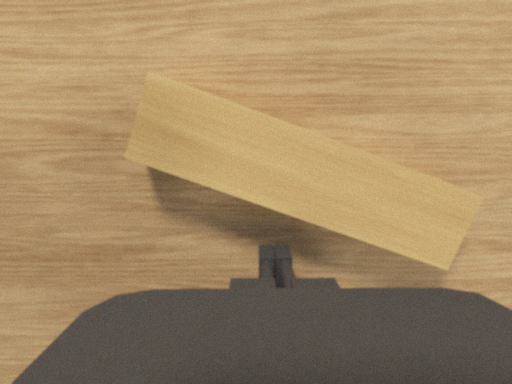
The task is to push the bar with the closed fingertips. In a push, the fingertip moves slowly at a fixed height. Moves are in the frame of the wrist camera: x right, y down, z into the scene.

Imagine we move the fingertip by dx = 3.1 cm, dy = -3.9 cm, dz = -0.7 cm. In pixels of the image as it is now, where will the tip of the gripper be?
[338, 186]

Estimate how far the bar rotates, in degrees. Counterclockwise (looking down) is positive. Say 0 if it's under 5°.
22
